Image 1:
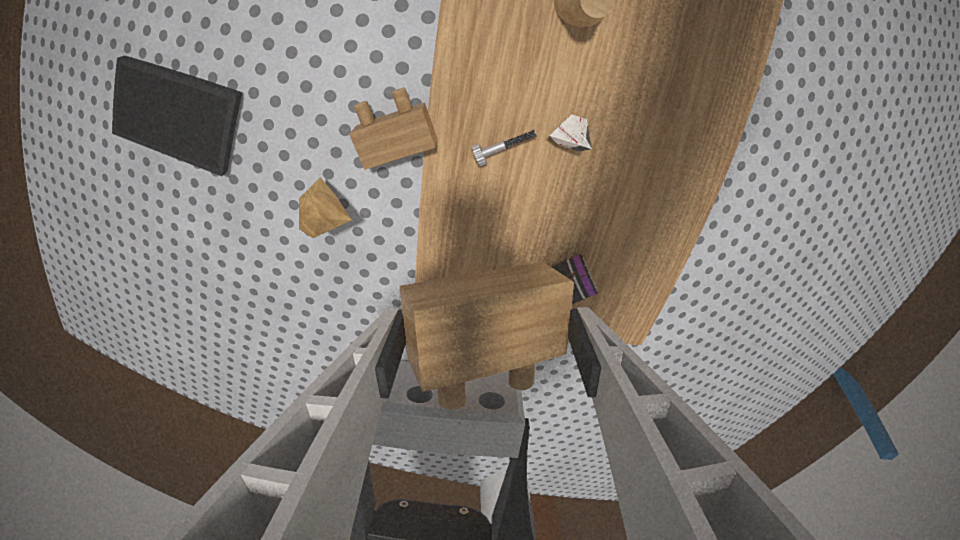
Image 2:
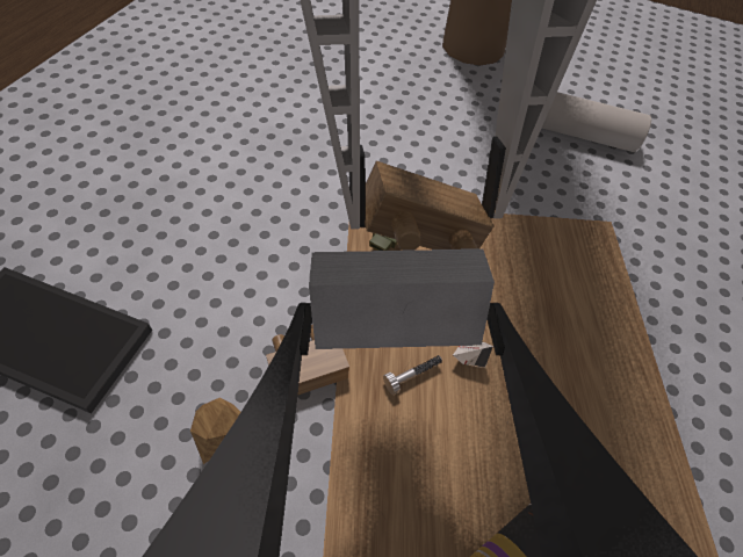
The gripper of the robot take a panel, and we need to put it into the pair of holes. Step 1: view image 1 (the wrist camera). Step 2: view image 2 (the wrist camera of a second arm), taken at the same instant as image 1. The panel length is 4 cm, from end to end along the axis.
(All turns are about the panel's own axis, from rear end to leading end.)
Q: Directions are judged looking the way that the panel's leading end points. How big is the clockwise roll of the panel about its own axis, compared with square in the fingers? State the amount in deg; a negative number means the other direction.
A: -23
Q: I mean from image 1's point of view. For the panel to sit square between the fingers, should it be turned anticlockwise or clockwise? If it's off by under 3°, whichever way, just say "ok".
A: clockwise
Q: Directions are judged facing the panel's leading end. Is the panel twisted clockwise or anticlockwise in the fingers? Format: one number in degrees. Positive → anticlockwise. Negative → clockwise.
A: -23
